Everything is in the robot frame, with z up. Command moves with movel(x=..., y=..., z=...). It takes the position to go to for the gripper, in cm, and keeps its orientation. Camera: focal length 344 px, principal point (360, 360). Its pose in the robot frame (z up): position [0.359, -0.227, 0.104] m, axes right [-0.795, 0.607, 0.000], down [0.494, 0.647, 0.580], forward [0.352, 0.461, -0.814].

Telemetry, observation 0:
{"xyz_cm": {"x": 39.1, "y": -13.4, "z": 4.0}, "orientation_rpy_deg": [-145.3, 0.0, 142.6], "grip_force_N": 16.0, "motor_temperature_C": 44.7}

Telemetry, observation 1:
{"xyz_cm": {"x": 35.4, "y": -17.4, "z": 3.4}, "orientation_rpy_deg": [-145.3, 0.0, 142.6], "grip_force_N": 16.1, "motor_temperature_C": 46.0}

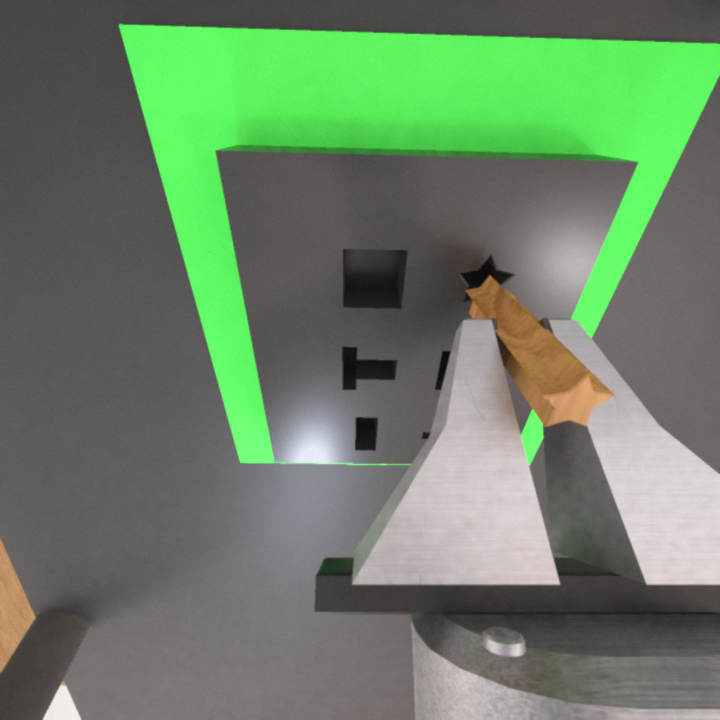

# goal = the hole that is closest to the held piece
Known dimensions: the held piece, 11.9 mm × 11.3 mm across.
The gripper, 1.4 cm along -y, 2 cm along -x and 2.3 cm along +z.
movel(x=33.4, y=-18.8, z=5.7)
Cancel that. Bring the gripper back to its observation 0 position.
movel(x=39.1, y=-13.4, z=4.0)
